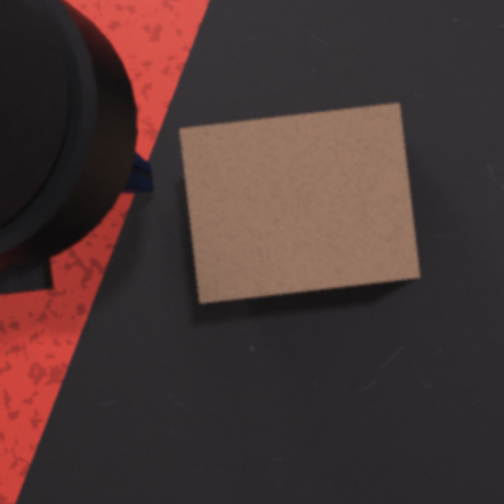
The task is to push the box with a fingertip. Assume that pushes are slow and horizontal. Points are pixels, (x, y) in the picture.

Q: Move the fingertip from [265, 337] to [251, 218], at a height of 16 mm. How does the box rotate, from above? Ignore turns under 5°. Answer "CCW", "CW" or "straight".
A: CW

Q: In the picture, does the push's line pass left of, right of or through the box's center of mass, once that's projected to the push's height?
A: Left of it

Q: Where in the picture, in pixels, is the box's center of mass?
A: [312, 211]

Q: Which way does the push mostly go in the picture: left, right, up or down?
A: up
